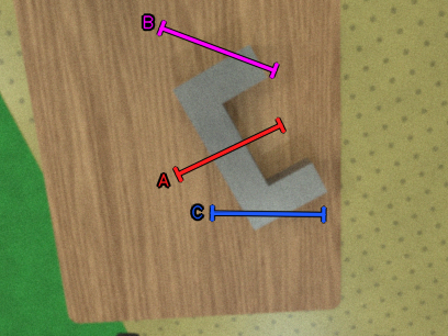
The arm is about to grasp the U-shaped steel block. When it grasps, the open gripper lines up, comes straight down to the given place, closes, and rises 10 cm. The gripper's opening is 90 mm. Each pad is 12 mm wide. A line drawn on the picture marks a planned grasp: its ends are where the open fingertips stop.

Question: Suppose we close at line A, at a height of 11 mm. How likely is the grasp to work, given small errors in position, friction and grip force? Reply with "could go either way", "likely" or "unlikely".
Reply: likely
